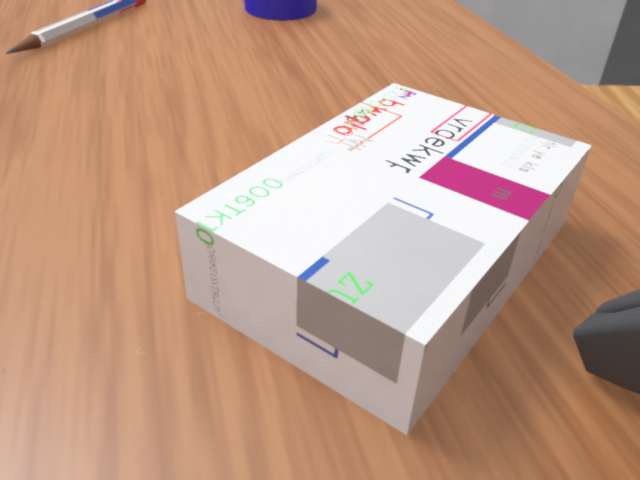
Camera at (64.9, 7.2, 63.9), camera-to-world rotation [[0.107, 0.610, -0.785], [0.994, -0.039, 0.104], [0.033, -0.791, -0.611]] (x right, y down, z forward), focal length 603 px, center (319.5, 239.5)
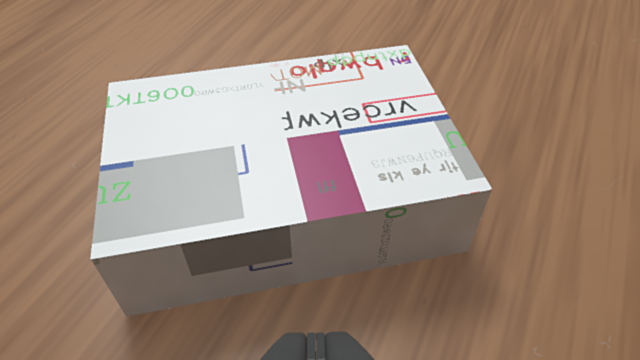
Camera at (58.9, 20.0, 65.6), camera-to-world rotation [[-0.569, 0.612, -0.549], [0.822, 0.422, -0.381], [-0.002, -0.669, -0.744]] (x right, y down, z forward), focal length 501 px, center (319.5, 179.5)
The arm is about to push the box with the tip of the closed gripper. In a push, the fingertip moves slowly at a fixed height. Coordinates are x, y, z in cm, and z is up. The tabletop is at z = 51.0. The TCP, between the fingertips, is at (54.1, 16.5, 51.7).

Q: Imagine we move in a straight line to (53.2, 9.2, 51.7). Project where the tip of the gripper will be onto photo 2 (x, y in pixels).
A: (159, 217)

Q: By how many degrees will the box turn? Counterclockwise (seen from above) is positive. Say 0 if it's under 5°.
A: -30

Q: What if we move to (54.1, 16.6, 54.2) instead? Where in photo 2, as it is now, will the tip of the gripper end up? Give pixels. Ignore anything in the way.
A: (317, 311)
